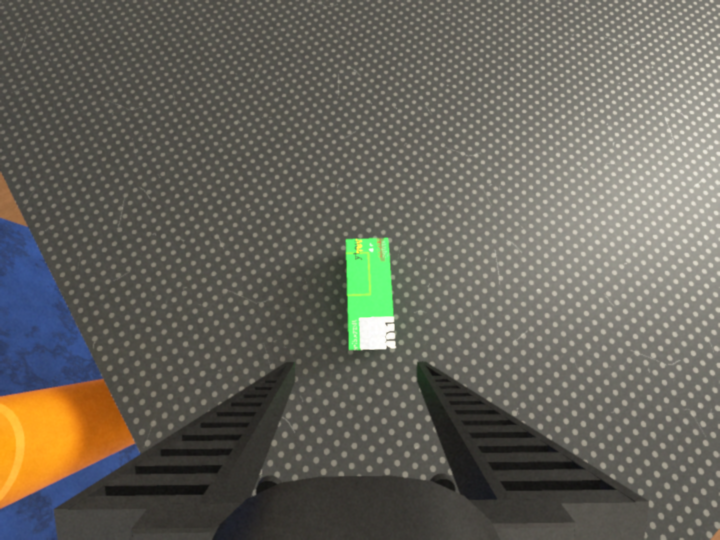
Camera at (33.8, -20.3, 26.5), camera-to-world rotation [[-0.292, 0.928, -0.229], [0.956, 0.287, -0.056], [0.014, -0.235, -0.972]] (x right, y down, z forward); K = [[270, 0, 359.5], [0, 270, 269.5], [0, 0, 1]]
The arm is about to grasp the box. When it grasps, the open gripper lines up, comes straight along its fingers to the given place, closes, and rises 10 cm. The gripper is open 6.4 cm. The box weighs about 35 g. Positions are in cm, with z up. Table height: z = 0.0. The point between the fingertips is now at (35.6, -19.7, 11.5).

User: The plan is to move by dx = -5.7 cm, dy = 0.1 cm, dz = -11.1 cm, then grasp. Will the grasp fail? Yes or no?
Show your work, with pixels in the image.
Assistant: Open fingertips: (341, 296) and (406, 296)
Their height above the table: 0.4 cm
Way in: clear.
The fingers overlap it by 4.1 cm from their tips.
Width at the pads: 3.6 cm
Once gripped, the pads press on it head-on.
Weight: about 35 g
Center of mass: (368, 294)
The pads can hold that.
Answer: No

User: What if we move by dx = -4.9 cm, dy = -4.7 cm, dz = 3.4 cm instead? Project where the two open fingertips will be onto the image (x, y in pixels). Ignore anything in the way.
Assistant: (218, 239) and (359, 239)

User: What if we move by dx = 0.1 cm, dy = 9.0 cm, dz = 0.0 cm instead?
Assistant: (462, 428) and (587, 427)

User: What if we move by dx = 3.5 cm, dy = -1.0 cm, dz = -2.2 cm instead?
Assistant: (266, 423) and (377, 422)

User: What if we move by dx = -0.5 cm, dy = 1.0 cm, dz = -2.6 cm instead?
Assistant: (322, 362) and (424, 362)

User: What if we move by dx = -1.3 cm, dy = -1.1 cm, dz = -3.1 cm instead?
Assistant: (297, 339) and (395, 338)

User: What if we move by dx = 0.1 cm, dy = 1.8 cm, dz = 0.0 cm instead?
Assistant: (327, 384) and (449, 383)

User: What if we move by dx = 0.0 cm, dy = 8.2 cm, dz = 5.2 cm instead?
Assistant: (499, 470) and (694, 468)

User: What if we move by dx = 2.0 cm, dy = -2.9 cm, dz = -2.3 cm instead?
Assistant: (246, 386) and (353, 385)
